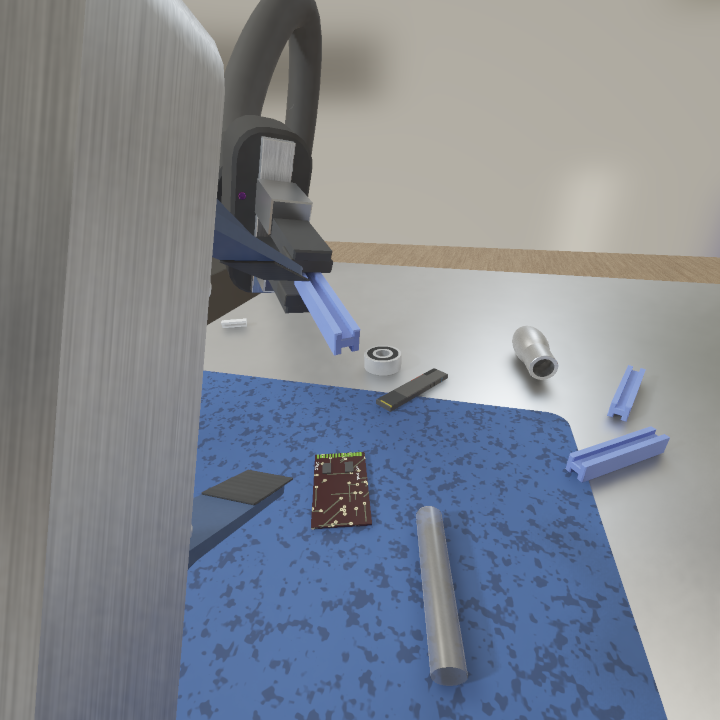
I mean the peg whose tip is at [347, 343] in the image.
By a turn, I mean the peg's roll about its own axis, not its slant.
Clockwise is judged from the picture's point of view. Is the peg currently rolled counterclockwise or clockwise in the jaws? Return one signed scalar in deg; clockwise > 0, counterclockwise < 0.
-10

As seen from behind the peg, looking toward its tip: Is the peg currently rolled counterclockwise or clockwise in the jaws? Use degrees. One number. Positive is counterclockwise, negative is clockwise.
-10
